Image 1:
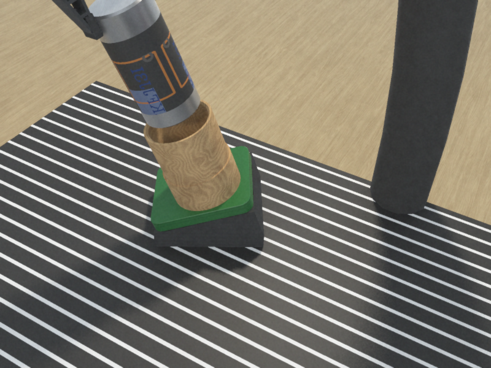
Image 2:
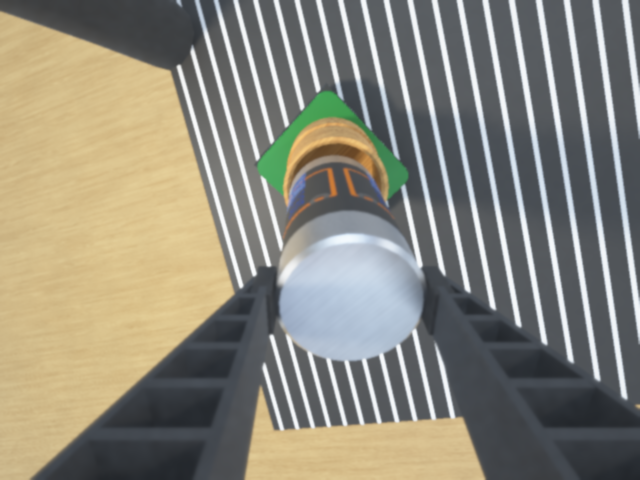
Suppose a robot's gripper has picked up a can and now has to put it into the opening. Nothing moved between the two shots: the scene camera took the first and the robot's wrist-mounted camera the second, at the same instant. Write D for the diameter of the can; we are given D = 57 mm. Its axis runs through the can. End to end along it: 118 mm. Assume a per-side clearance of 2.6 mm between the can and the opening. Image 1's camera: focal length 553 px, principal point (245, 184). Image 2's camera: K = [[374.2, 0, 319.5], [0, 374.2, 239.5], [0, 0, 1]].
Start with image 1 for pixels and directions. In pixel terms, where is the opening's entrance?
(177, 120)
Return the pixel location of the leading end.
(173, 110)
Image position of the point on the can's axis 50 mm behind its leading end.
(151, 67)
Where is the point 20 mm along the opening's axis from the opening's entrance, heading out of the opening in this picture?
(169, 104)
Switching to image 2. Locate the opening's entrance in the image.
(335, 190)
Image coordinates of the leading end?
(333, 198)
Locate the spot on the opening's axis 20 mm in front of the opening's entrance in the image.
(337, 199)
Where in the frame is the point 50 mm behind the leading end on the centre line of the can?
(338, 230)
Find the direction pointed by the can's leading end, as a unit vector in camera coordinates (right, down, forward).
[-0.03, -0.44, 0.90]
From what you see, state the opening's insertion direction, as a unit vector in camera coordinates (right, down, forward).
[0.00, -0.41, 0.91]
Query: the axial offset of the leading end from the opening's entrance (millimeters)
10.9 mm
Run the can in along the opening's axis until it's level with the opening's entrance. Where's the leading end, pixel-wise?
(332, 193)
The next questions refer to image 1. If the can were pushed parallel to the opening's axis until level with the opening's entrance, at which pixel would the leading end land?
(177, 119)
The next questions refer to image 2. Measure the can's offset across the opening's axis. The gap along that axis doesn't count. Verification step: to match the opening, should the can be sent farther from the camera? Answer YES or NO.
NO
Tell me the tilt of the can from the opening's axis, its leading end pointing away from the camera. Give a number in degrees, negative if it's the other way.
-2
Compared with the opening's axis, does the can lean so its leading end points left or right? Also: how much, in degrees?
Left, 1 deg
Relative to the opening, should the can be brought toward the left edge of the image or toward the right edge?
It should be brought toward the right edge.
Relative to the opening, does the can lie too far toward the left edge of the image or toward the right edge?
It lies too far toward the left edge.
